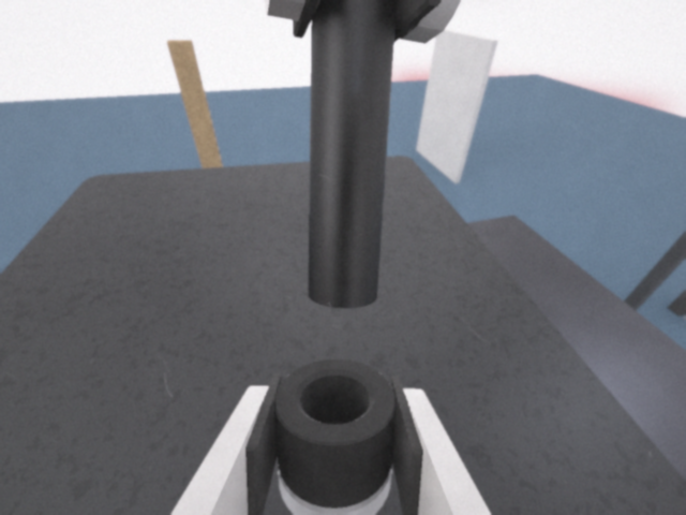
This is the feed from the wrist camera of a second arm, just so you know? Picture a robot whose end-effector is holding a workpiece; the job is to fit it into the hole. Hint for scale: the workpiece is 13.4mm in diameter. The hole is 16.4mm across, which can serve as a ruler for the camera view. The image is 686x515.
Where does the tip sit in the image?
[342, 294]

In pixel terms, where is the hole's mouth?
[335, 393]

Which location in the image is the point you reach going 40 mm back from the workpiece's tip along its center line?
[351, 65]

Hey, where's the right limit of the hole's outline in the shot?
[370, 393]

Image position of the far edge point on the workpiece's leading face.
[342, 283]

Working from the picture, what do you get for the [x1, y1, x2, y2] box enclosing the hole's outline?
[300, 371, 370, 420]

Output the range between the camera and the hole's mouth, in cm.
8.1 cm

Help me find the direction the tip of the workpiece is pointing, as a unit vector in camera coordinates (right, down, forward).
[-0.04, 0.97, 0.24]

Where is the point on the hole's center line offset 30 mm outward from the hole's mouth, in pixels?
[335, 272]

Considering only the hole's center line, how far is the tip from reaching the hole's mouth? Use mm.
27 mm

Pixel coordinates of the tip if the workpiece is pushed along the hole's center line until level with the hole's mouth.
[341, 409]

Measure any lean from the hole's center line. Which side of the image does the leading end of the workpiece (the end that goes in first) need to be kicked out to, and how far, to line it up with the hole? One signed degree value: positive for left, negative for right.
-1.6°

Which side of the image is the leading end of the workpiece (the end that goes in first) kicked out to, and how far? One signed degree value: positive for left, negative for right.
1.6°

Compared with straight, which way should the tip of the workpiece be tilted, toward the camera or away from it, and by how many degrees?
Away from the camera, 2.3°

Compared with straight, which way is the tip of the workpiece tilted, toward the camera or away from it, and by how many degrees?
Toward the camera, 2.3°

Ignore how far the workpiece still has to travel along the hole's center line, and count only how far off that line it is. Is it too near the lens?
Yes
